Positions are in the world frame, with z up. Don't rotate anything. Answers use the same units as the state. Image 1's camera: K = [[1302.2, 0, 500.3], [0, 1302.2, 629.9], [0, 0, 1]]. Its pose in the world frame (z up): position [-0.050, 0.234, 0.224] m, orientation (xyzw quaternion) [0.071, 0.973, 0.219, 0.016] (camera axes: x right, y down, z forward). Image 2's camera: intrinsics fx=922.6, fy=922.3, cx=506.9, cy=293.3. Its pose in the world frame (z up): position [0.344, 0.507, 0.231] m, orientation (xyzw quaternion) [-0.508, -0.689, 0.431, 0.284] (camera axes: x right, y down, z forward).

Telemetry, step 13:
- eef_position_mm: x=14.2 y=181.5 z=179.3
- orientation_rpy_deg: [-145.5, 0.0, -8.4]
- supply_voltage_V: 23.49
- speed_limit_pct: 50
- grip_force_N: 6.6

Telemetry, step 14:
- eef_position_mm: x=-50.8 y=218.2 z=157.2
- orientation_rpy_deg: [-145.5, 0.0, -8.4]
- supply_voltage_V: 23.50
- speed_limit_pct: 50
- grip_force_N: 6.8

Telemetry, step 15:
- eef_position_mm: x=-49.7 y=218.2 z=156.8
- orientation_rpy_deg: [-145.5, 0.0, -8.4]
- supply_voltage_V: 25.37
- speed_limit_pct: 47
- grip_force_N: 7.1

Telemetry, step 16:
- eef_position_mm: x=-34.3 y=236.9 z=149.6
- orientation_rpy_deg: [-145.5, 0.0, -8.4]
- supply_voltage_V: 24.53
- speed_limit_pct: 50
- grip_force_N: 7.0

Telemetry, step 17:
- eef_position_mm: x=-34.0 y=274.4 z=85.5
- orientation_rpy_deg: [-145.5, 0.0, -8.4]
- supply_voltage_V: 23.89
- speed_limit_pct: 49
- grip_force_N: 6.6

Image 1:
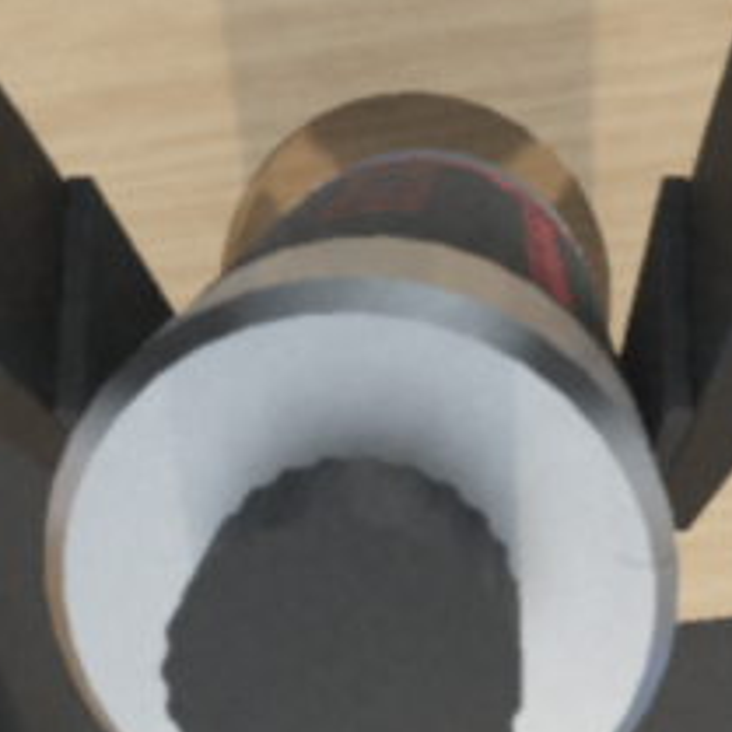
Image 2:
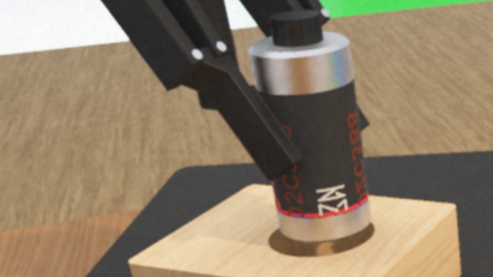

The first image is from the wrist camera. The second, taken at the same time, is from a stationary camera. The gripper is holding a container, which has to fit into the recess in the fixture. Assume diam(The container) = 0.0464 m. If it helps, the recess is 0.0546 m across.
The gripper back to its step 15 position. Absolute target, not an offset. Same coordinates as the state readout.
x=-49.7 y=218.2 z=156.8
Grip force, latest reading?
6.6 N
